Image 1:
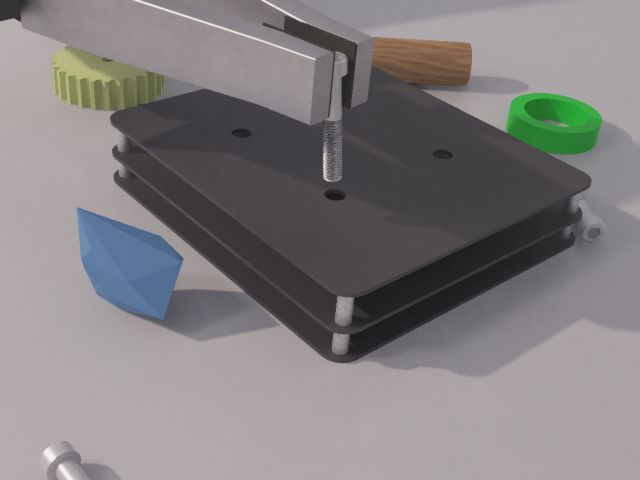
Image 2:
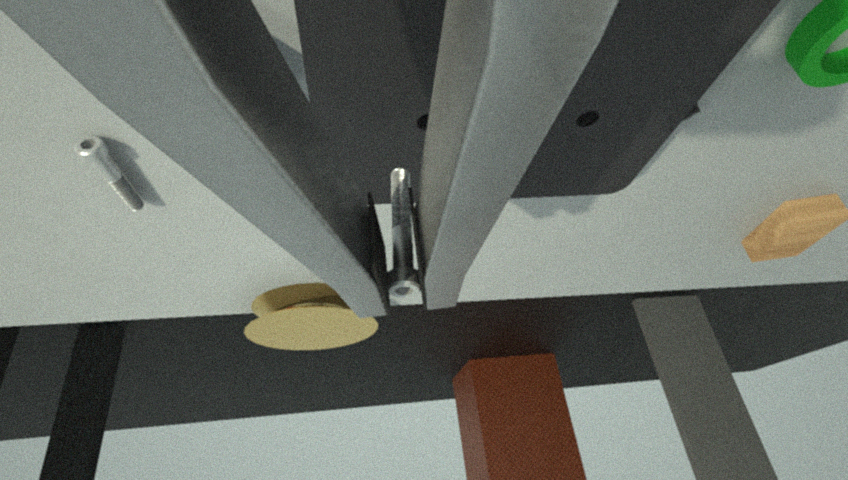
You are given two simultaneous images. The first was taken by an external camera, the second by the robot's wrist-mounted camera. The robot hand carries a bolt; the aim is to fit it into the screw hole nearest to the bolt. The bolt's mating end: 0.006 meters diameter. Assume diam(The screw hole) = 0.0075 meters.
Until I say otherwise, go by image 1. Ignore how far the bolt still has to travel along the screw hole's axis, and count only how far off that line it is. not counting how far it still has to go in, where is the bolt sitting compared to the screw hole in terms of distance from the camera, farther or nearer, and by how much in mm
nearer, 12.6 mm
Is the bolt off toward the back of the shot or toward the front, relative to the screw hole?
Toward the front
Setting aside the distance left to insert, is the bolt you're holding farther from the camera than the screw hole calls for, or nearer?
Nearer
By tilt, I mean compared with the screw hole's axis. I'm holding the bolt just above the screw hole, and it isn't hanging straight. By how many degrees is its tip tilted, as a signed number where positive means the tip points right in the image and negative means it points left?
5°
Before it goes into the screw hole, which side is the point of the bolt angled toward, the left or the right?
It's angled toward the right.
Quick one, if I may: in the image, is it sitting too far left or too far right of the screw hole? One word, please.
left
